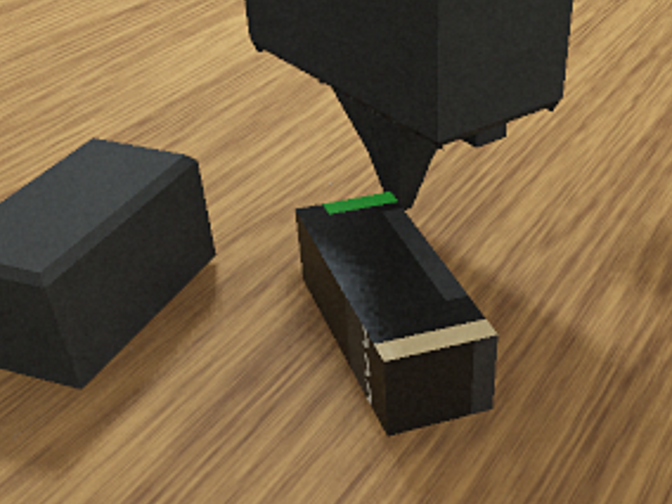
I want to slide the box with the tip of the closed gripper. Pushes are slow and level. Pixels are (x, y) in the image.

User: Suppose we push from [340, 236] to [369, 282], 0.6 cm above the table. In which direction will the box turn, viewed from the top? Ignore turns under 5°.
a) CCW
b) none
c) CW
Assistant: b
